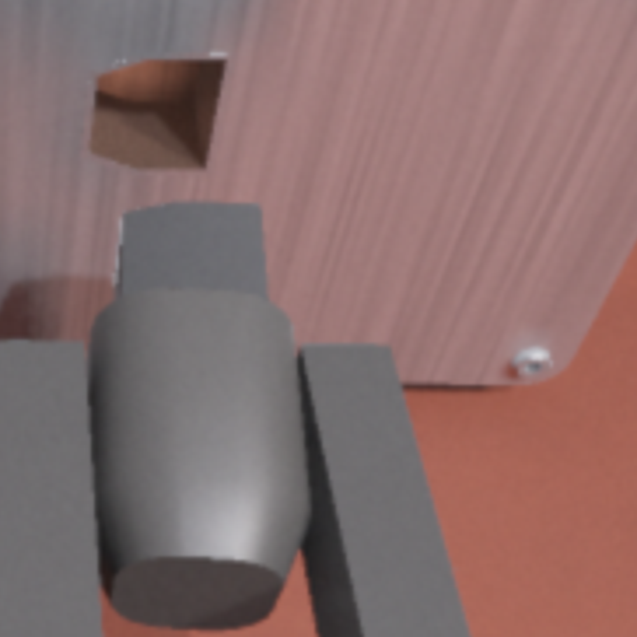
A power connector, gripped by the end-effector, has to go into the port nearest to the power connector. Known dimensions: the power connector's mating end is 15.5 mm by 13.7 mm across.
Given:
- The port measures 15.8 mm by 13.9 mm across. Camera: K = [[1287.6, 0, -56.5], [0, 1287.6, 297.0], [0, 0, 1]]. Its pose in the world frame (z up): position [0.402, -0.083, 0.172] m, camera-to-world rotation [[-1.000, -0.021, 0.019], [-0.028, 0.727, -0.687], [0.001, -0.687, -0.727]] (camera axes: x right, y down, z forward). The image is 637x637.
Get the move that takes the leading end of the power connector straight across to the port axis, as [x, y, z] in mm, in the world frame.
[2.0, 0.0, 3.6]

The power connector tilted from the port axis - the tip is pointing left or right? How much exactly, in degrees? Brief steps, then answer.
Tip at [182, 247]
30 mm back along its center line: [191, 502]
If it were straight, that would be at [216, 480]
The difference has a component of 27.1 px left
At about 11.17 px/mm, that's 27.1 / 11.17 = 2.4 mm
Its tail end leans asin(2.4 / 30) = 5° that way, so its tip points right
So: right, 5°

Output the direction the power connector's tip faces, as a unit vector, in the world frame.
[-0.05, -0.99, 0.13]

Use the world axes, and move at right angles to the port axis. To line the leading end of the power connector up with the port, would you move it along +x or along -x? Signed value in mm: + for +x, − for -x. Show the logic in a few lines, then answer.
Move right ≈ -1.2 mm, along [-0.97, 0.00, 0.22]
Move to the far side ≈ -3.9 mm, along [-0.22, 0.00, -0.97]
x: -1.2 × -0.97 + -3.9 × -0.22 = 2.0 mm
So: +2.0

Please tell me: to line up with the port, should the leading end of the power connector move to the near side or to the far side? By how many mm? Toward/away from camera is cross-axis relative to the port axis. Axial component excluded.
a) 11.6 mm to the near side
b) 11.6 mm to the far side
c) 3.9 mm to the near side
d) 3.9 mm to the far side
c

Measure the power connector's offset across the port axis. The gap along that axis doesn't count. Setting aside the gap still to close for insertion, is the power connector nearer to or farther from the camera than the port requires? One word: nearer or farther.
farther

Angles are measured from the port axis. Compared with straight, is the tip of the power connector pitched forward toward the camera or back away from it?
The tip is pitched forward toward the camera.
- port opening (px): [154, 116]
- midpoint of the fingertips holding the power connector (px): [182, 375]
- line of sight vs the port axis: 39°
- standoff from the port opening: 17.4 mm
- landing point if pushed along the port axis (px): [167, 141]
